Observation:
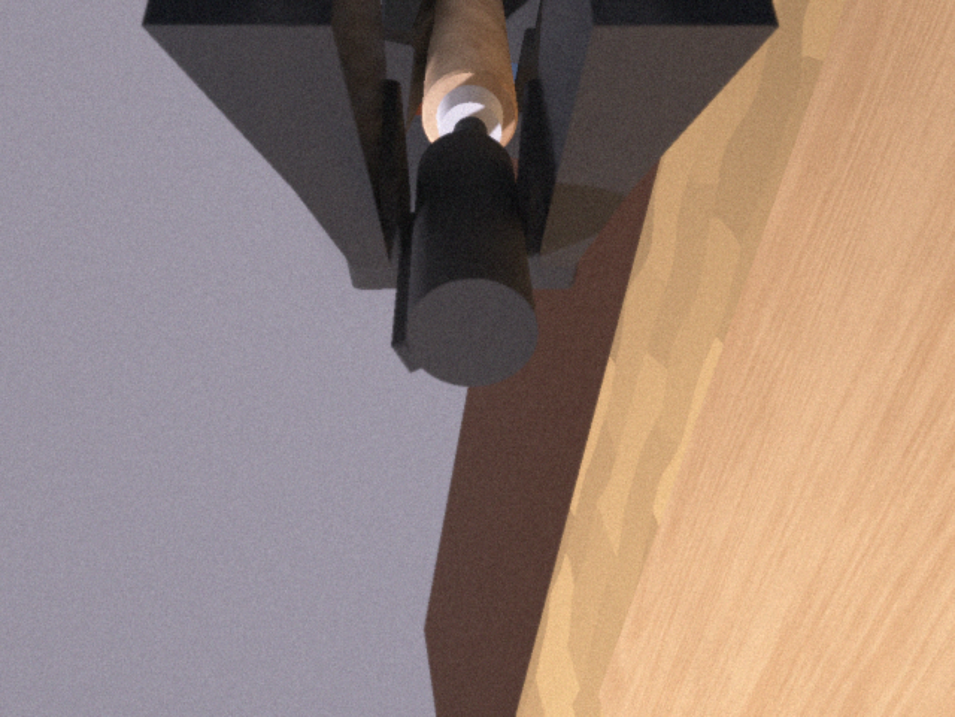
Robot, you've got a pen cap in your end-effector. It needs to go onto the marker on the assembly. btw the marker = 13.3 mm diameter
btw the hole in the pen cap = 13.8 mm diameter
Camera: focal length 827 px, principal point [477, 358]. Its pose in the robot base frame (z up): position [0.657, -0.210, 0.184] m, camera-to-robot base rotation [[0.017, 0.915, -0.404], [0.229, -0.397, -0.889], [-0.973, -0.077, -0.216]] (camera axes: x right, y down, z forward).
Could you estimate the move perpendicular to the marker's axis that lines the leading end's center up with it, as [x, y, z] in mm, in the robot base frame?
[-0.4, 1.0, -0.8]

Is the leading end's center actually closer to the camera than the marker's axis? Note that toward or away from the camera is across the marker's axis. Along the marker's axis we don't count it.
No

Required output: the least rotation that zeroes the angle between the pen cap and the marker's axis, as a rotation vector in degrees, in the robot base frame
[0, 0, -2]

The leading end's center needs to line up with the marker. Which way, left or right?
Right

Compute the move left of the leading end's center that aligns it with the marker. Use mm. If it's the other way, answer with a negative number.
-1.0

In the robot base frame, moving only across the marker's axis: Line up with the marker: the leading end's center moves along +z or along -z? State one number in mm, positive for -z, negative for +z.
0.8

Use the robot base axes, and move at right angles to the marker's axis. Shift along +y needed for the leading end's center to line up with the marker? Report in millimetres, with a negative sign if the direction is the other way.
1.0

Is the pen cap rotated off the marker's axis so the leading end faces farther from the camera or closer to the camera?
Farther

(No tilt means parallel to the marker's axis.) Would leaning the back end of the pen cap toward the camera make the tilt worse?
Yes

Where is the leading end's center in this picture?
[465, 176]

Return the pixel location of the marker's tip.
[470, 143]

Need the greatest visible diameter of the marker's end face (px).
21 px

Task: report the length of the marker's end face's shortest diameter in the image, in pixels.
20 px

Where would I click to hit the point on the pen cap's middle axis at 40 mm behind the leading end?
[470, 298]

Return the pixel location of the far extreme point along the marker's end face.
[470, 153]

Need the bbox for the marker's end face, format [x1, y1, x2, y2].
[459, 133, 481, 153]

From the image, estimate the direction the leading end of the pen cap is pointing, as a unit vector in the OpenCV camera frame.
[-0.03, -0.60, 0.80]

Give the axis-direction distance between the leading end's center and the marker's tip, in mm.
11.6 mm

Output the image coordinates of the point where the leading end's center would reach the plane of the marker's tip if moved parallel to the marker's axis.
[465, 148]

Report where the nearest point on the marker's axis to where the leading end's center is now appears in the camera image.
[471, 171]
